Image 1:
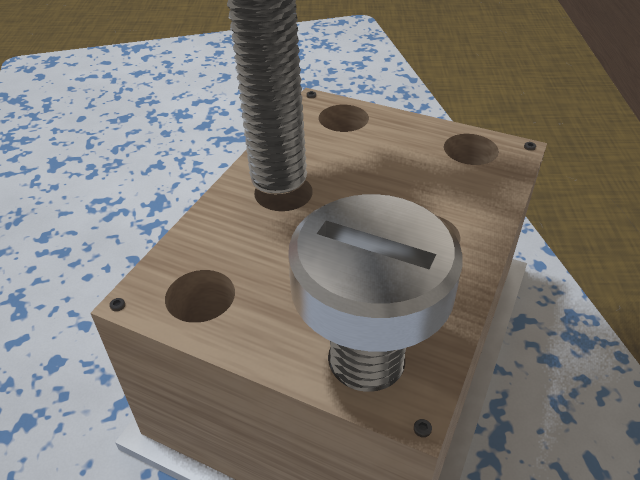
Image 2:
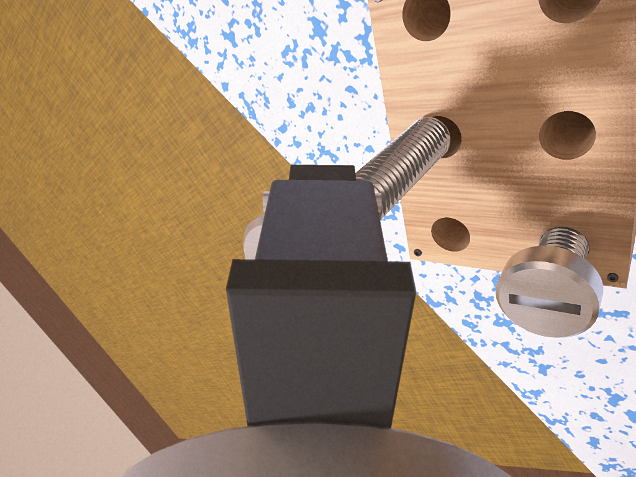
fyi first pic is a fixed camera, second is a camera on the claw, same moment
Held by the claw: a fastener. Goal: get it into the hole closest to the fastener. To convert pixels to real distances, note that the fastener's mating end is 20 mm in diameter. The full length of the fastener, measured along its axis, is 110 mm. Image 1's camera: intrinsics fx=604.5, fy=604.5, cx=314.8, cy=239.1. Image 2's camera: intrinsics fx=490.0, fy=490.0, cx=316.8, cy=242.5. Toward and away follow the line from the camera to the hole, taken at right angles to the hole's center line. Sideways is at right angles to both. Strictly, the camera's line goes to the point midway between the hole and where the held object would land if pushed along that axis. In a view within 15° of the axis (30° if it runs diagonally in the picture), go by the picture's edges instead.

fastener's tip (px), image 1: (278, 178)
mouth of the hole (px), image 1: (283, 192)
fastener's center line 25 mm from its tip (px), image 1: (272, 115)
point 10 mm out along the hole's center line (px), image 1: (282, 169)
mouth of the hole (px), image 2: (439, 137)
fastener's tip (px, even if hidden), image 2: (430, 137)
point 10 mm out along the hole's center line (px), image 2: (431, 146)
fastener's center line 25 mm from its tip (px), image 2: (406, 159)
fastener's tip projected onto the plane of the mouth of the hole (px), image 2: (433, 133)
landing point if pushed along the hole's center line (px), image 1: (279, 187)
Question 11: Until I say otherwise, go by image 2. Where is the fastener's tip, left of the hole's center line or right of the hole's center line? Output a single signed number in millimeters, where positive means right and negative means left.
-3.1
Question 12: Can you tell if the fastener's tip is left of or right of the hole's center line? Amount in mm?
3.1 mm left
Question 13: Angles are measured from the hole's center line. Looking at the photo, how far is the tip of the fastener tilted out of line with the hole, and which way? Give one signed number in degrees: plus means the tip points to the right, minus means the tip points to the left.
1.9°
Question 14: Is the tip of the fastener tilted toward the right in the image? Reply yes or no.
yes
